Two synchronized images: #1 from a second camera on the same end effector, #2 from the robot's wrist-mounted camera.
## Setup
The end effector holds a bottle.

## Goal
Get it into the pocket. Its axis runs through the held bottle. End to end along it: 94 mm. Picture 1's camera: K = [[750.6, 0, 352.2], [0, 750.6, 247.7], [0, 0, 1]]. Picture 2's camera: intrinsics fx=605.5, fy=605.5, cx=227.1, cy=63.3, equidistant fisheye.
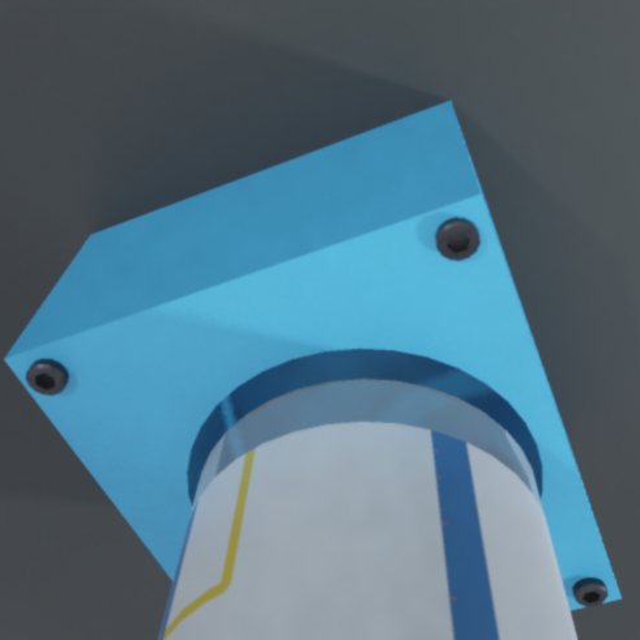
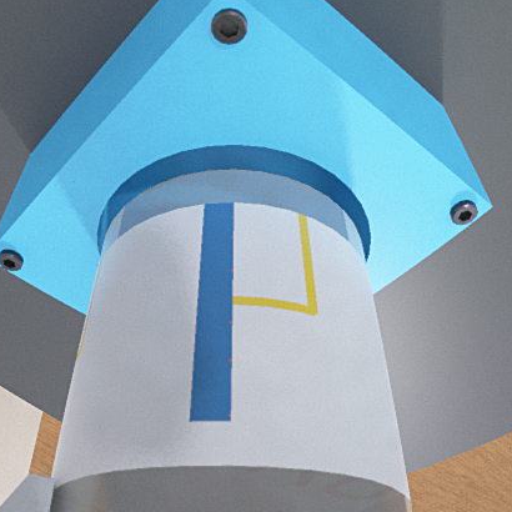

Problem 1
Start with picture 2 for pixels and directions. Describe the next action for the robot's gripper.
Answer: It's lined up and straight, so slide it straight in.
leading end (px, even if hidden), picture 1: (367, 505)
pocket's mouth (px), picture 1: (364, 492)
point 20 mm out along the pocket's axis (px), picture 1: (364, 586)
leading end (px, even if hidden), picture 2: (232, 264)
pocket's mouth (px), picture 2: (233, 254)
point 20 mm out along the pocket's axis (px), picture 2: (233, 320)
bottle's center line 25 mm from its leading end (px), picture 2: (231, 349)
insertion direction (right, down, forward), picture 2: [0.02, -0.48, 0.88]
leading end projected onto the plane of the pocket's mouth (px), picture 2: (232, 256)
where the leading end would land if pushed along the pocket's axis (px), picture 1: (367, 494)

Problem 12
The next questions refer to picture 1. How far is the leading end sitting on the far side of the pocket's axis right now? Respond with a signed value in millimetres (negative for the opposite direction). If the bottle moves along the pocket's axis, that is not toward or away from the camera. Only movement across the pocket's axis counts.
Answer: 1
